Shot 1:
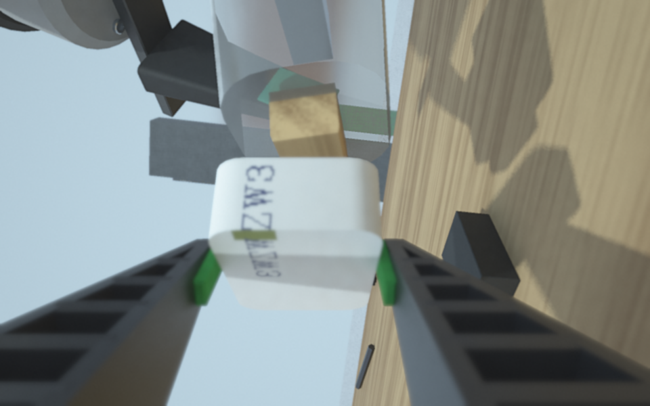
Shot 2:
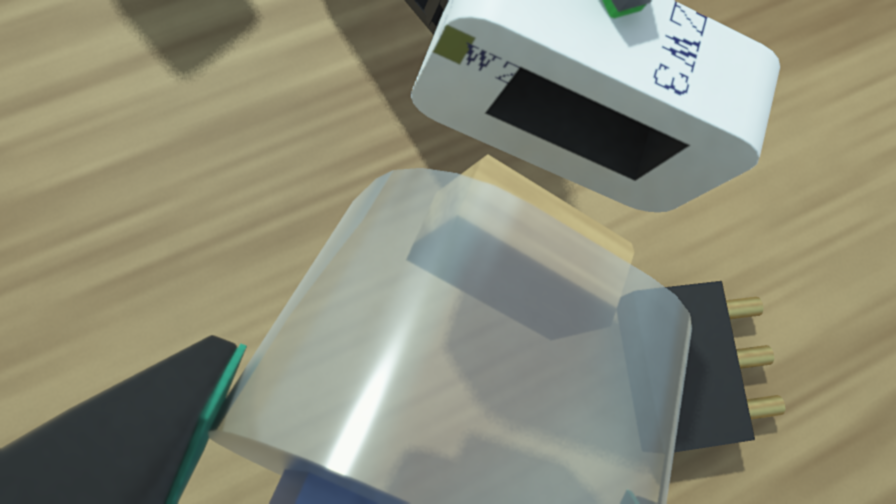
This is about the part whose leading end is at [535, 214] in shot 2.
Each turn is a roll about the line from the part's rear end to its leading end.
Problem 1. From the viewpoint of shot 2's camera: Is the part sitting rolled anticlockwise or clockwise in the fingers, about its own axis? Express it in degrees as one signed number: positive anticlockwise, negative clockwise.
-8.3

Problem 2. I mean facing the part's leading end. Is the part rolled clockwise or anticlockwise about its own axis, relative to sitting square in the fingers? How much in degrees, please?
8.3° anticlockwise

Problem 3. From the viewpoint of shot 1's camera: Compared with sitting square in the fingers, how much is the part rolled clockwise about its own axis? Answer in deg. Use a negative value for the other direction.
-8.3
